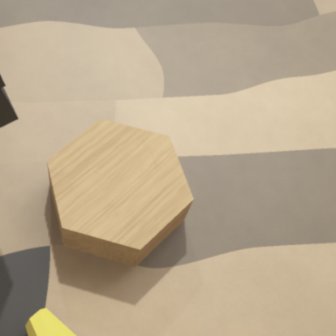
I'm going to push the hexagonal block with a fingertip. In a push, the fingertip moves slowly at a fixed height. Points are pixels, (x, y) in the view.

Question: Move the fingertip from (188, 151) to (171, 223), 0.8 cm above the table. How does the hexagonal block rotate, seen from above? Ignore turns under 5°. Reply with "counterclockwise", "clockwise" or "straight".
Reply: clockwise
